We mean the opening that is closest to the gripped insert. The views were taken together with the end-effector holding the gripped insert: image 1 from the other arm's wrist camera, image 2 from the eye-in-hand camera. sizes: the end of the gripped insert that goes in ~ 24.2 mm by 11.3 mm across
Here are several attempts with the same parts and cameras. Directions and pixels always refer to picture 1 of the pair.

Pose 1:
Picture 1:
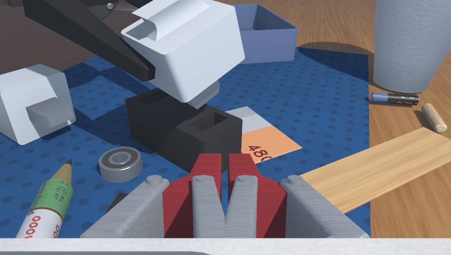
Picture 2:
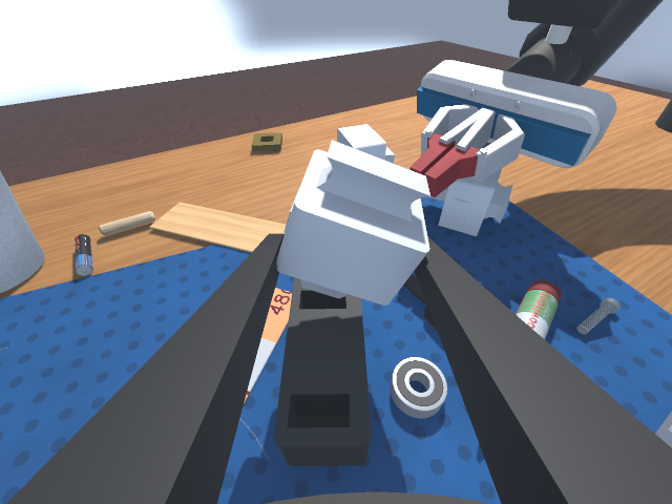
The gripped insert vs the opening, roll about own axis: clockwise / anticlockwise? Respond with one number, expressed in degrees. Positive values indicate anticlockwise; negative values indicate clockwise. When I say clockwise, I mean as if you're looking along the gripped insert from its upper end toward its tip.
-7
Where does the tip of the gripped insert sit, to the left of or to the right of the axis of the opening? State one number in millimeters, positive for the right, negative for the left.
-3
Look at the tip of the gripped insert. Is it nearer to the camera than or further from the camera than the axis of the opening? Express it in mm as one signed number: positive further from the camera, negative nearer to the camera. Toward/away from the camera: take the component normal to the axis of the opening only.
3
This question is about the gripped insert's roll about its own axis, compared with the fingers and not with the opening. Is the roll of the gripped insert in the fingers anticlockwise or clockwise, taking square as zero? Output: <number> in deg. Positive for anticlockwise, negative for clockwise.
-7
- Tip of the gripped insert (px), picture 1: (203, 98)
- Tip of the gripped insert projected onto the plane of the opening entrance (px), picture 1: (204, 119)
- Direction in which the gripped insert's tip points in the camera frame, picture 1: [0.21, 0.68, 0.70]
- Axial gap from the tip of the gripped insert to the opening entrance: 16 mm

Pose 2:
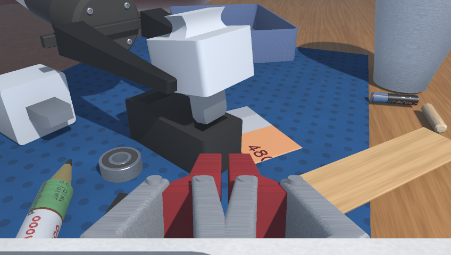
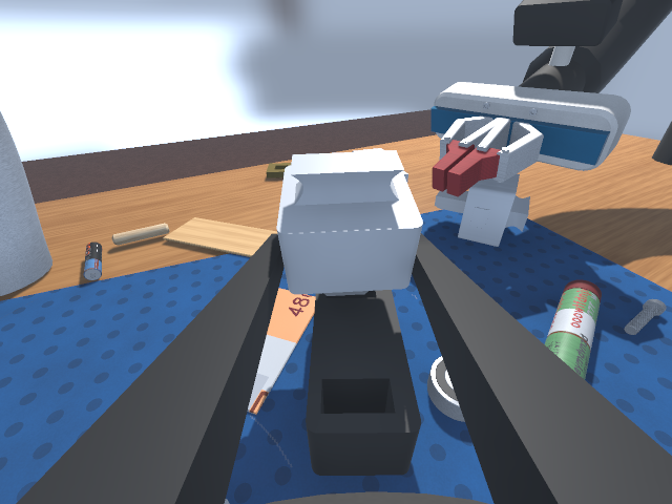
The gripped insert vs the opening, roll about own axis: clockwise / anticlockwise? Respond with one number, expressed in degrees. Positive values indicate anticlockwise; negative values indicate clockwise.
3
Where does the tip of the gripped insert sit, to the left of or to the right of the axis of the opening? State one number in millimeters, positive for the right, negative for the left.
2
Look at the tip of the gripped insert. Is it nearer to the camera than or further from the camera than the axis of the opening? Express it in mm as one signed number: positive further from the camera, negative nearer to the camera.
2
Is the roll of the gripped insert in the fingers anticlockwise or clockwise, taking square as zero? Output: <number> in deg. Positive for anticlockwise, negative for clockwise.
3
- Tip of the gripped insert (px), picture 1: (211, 118)
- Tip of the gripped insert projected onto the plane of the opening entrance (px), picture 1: (211, 119)
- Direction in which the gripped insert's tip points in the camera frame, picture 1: [0.11, 0.91, 0.40]
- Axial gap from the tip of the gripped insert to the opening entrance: 1 mm

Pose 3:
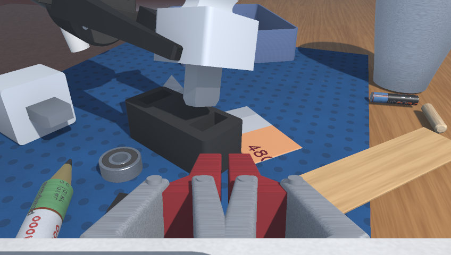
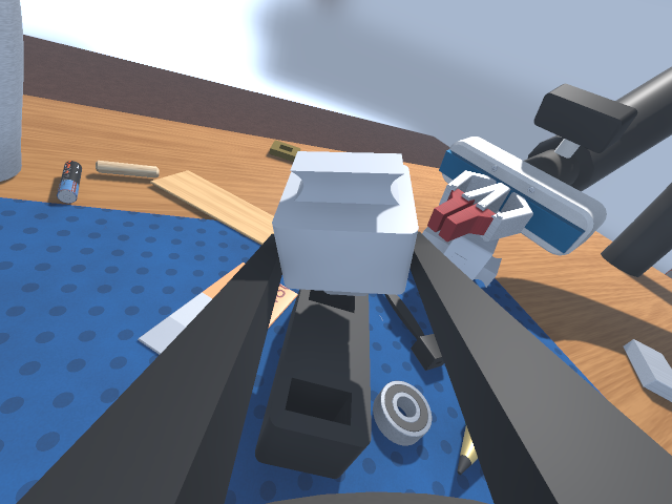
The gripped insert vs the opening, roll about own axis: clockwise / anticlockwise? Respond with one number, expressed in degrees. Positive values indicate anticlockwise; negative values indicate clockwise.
1
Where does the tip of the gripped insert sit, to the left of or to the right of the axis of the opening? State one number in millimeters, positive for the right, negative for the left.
-5
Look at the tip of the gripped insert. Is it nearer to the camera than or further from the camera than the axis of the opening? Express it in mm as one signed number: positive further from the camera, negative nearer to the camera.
0
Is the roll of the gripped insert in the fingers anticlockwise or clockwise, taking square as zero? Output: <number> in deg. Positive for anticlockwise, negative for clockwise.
-5
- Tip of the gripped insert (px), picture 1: (200, 105)
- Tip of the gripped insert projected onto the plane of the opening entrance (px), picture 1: (201, 121)
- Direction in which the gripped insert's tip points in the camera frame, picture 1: [-0.10, 0.98, 0.18]
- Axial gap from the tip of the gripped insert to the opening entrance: 13 mm

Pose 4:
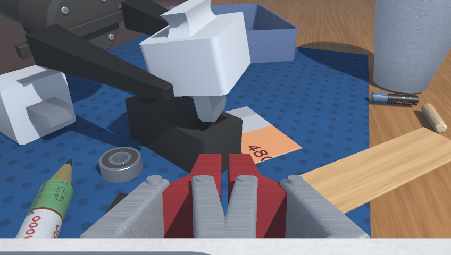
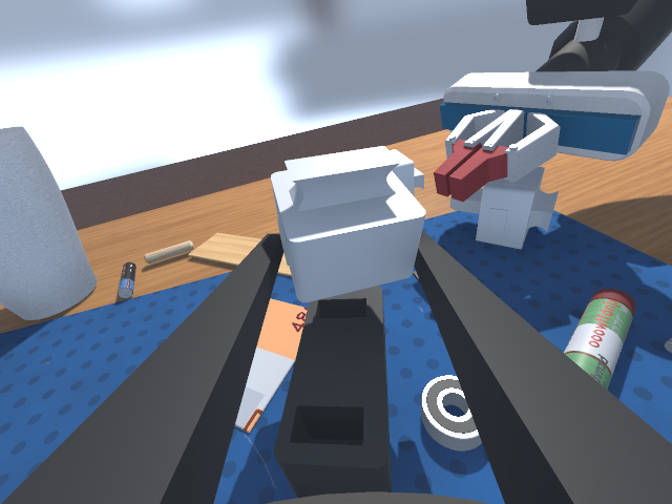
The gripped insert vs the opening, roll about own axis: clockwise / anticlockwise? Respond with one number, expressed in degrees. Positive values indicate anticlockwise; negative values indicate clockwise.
21
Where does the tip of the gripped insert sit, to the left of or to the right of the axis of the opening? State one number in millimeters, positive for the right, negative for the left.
4
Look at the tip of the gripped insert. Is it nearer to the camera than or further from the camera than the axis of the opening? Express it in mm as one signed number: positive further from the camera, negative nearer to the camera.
-5
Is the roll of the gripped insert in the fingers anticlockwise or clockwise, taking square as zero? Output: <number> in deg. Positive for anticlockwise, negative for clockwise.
16
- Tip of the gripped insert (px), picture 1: (214, 114)
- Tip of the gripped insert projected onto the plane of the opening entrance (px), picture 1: (214, 124)
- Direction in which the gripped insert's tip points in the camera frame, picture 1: [0.19, 0.84, 0.50]
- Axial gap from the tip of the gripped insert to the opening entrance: 8 mm
